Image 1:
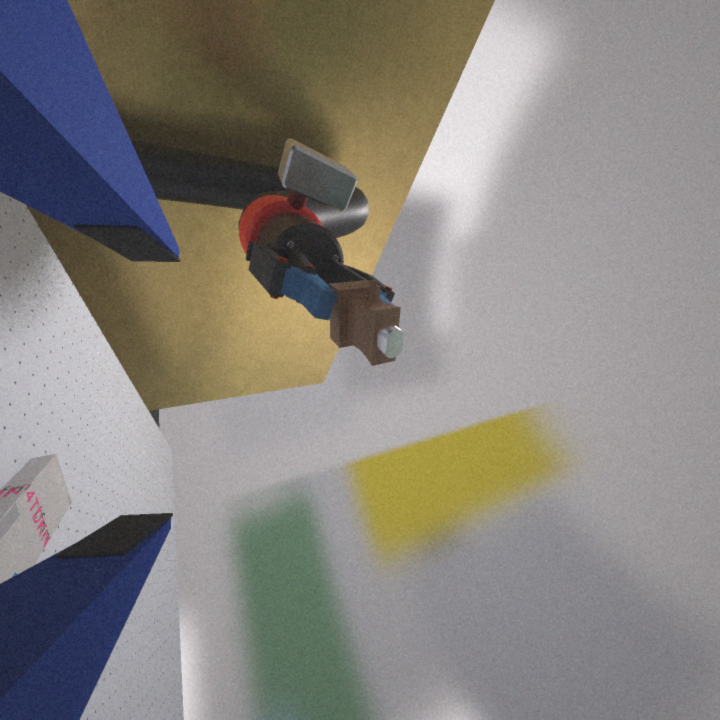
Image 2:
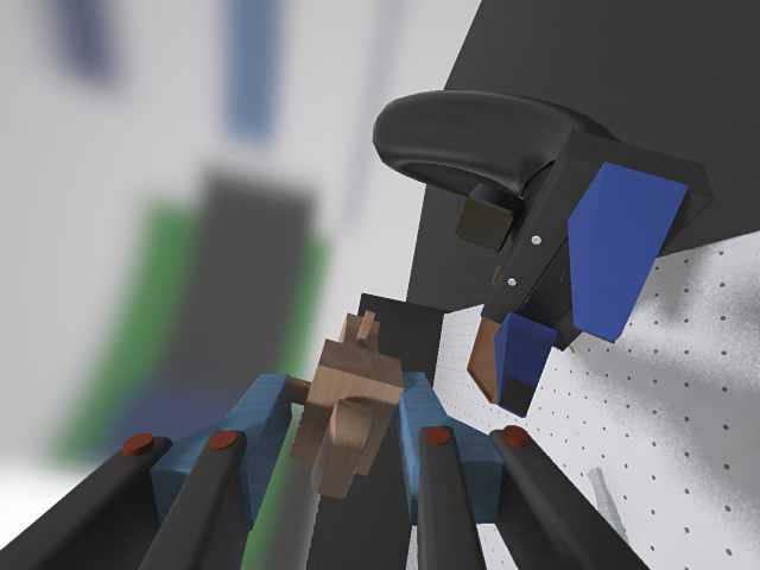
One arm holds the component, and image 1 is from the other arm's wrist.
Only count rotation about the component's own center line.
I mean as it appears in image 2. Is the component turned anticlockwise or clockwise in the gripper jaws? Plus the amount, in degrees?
Clockwise, 18.0°

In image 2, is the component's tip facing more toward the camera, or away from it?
Away

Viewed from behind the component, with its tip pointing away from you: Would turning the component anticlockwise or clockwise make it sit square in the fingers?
Anticlockwise

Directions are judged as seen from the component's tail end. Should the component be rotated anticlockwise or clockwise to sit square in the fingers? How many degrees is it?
Anticlockwise, 18.0°

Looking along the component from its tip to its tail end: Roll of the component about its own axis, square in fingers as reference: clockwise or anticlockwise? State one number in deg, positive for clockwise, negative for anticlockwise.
-18.0
